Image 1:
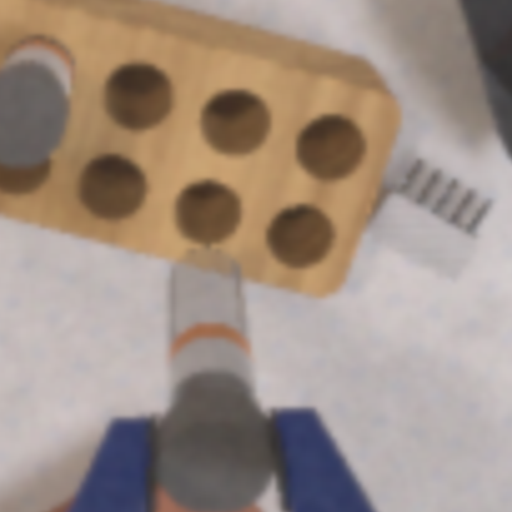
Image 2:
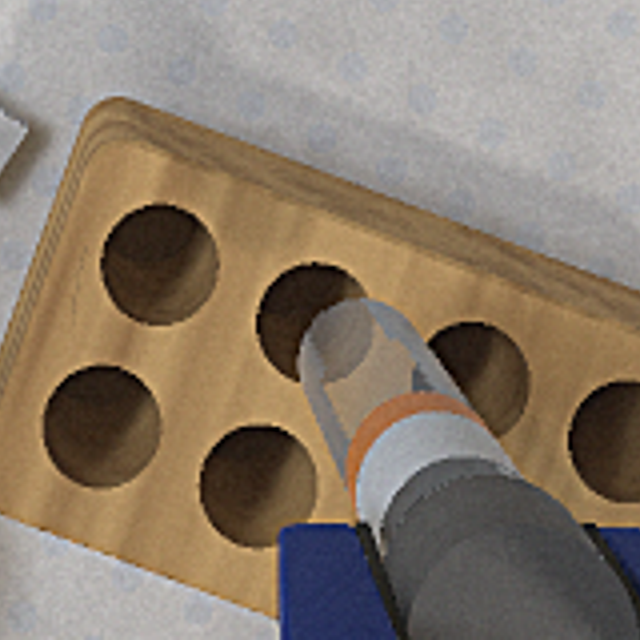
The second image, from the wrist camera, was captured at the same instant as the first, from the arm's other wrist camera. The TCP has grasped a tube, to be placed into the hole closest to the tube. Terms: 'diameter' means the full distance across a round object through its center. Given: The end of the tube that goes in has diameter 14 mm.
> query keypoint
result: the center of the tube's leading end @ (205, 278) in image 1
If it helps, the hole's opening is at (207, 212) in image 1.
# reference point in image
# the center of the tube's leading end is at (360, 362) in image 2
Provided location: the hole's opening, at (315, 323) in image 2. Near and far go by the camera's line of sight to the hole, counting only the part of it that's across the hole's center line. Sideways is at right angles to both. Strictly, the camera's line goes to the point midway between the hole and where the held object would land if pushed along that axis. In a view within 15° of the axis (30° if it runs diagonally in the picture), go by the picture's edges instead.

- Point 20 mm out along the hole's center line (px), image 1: (209, 248)
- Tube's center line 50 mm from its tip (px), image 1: (213, 412)
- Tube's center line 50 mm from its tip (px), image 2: (469, 553)
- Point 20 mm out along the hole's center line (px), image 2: (341, 377)
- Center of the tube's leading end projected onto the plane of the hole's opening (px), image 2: (324, 294)
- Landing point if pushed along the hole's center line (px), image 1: (203, 228)
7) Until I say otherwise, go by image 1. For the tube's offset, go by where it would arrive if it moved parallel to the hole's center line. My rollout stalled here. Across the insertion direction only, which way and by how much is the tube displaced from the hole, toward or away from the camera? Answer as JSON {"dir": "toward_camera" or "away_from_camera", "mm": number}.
{"dir": "away_from_camera", "mm": 3.5}
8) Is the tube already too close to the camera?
No
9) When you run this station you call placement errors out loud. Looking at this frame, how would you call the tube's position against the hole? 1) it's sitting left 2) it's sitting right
1
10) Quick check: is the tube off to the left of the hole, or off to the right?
It's off to the left.
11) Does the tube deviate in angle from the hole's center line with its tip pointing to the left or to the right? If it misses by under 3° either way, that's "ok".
ok
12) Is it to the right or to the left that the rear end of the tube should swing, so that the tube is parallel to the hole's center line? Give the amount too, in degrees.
0.0°
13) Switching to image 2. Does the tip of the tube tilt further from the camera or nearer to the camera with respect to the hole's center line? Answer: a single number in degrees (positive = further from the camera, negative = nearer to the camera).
0.9
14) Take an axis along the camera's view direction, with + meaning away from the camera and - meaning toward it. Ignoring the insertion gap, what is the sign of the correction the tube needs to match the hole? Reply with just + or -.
+
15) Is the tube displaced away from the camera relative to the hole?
No
